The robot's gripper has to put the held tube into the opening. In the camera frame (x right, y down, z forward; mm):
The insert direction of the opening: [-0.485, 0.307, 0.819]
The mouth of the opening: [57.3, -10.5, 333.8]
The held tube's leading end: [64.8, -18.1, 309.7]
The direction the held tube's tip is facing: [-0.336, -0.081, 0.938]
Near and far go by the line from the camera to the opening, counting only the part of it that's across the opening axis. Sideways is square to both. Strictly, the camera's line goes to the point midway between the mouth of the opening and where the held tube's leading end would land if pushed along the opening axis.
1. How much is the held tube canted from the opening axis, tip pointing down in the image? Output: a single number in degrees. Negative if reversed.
-16.1

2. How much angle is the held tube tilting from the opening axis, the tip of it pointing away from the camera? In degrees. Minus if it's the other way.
19.3

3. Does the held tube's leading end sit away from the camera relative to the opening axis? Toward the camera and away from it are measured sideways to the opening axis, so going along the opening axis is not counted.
No
